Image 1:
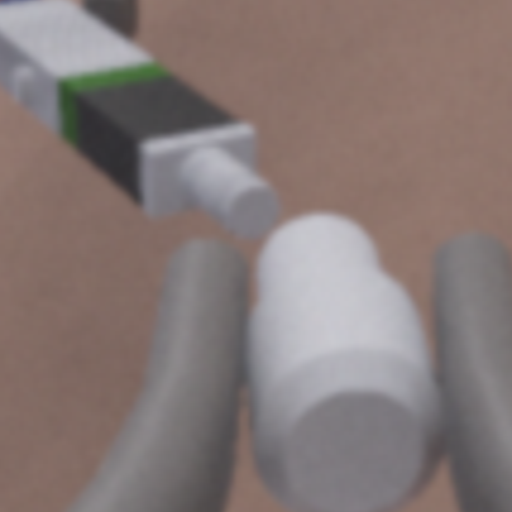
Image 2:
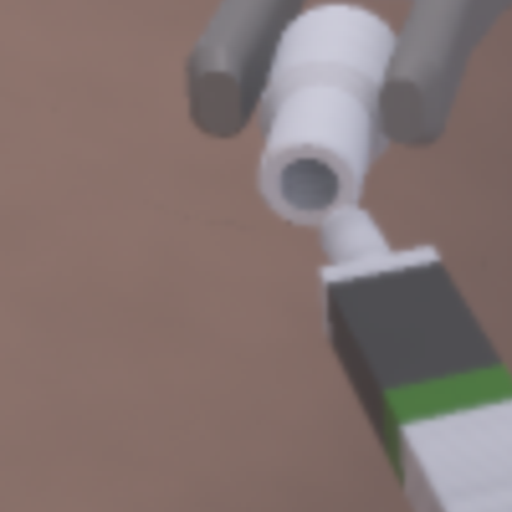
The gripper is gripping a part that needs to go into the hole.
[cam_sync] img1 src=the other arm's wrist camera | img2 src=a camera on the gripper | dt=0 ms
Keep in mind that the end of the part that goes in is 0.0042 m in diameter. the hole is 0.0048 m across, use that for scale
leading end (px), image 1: [253, 212]
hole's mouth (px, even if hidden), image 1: [317, 269]
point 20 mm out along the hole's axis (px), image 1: [295, 158]
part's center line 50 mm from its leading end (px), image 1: [22, 32]
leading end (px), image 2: [345, 230]
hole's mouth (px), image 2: [309, 185]
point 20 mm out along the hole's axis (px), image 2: [274, 321]
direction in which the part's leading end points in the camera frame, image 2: [-0.43, -0.44, 0.79]
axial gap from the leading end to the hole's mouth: 8 mm
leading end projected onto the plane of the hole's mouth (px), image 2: [356, 176]
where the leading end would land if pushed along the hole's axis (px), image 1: [260, 262]

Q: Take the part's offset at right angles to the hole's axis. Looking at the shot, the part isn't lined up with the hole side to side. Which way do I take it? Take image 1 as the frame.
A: Right

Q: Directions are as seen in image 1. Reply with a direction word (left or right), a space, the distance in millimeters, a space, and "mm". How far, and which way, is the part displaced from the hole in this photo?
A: left 4 mm

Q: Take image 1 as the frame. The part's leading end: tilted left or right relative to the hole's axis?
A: right

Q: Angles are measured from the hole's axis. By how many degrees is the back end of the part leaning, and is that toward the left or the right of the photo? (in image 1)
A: 21°, toward the left.

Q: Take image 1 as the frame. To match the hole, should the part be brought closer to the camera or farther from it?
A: Farther

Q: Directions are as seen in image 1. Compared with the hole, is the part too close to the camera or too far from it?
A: Too close
